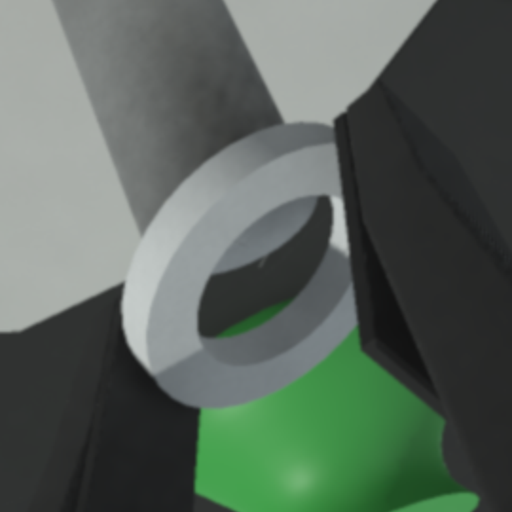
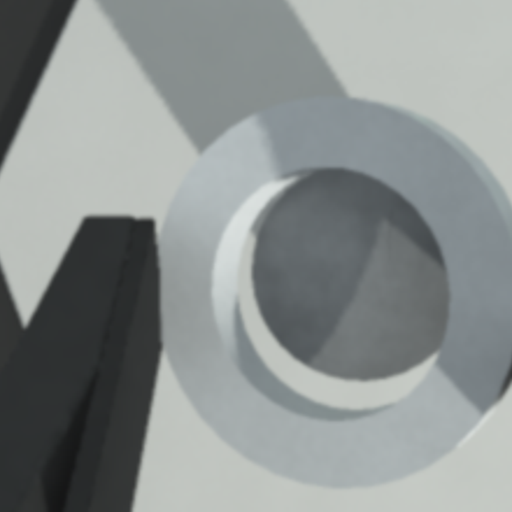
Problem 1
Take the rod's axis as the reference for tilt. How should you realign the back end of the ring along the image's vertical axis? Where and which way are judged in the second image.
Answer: Tilt it up
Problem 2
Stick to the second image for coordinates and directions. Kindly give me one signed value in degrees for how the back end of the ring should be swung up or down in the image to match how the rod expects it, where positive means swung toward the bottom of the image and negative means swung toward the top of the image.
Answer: -2°
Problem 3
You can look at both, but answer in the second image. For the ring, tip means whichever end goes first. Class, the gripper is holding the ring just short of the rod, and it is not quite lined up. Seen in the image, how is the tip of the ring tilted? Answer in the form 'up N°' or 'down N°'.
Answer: up 2°
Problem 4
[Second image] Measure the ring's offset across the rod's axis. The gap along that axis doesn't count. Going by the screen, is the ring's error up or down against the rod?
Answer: The error is down on the screen.
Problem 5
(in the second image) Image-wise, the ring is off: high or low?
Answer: Low
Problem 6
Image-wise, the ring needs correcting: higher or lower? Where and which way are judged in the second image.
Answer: Higher
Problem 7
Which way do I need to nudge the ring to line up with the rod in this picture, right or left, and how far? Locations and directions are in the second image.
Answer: Right, 1 mm
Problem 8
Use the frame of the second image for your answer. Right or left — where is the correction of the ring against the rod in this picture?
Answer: Right
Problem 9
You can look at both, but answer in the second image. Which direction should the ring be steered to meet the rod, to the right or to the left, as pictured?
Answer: It should be steered to the right.
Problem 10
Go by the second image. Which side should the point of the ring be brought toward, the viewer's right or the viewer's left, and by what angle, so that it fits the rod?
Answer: The viewer's left, 21°
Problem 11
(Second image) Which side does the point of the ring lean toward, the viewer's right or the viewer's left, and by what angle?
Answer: The viewer's right, 21°
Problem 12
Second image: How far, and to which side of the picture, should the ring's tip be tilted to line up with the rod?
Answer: 21° to the left
